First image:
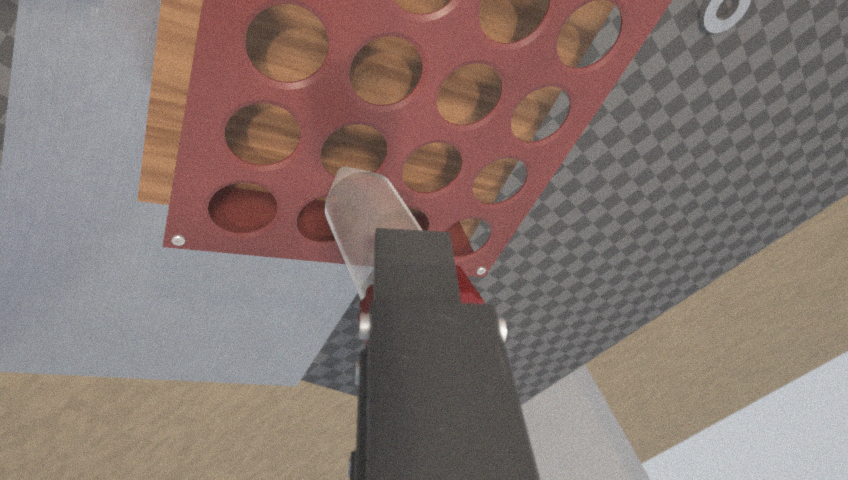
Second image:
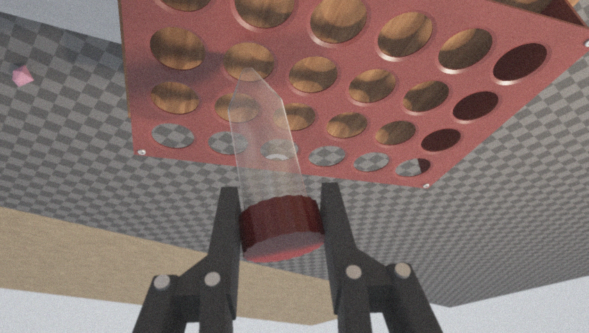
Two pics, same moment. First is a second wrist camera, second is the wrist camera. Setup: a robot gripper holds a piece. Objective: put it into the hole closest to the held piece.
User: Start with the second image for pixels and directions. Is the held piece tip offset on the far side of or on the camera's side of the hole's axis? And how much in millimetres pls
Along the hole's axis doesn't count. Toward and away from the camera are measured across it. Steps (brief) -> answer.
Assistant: The second image: tip at (247, 72), hole at (248, 64)
The first image: tip at (344, 174), hole at (354, 155)
Let g be the gap along the axis, d the offset away from the second image's camera, and s the offset to the right in the second image
s ≈ -0.4 mm
In the second image it looks 3.5 mm out along the axis: 0.66 g + 0.75 d = 3.5
In the first image it looks -6.0 mm across the axis (right is positive): 0.92 d + 0.4 s = -6.0
Solving: g = 12.5 mm, d = -6.3 mm
Answer: camera's side, 6.3 mm

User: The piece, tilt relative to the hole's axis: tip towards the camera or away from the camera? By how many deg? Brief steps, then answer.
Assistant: Tip at (247, 72)
50 mm back along its center line: (265, 155)
If it were straight, that would be at (246, 153)
The difference has a component of 3.5 px away from the camera
At about 1.34 px/mm, that's 3.5 / 1.34 = 2.6 mm
Its back end leans asin(2.6 / 50) = 3° that way, so its tip points towards the camera
Answer: towards, 3°

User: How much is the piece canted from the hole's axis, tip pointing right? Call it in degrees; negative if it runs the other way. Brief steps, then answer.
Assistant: Tip at (247, 72)
50 mm back along its center line: (265, 155)
If it were straight, that would be at (246, 153)
The difference has a component of 19.2 px right
At about 2.33 px/mm, that's 19.2 / 2.33 = 8.2 mm
Its back end leans asin(8.2 / 50) = 9° that way, so its tip points left
Answer: -9
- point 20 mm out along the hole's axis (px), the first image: (364, 185)
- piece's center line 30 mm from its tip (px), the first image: (366, 214)
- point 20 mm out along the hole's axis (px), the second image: (248, 92)
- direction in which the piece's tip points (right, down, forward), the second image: [-0.21, -0.85, 0.48]
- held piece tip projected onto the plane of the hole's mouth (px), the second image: (248, 55)
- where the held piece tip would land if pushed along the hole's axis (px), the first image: (339, 155)

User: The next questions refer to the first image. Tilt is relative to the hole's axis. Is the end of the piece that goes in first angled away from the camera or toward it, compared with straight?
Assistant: away

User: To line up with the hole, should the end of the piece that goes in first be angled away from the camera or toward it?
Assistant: toward
